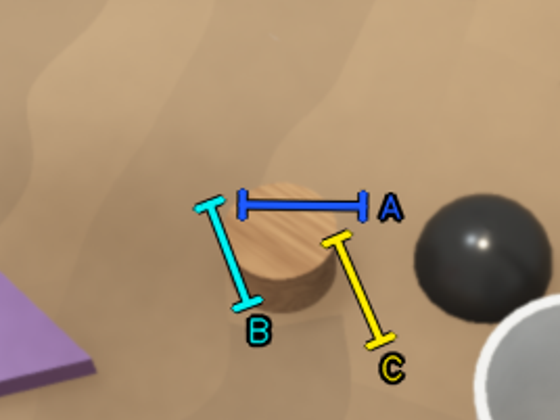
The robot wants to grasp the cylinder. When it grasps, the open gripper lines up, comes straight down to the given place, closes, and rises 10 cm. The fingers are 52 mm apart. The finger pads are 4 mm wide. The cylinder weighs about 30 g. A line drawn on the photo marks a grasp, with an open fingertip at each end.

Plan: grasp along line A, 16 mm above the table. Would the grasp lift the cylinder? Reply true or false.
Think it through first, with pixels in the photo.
Open fingertips: (242, 204) and (362, 206)
Way in: clear.
The fingers overlap it by 13 mm from their tips.
They only catch its edge, so the first finger pushes it aside.
Answer: false
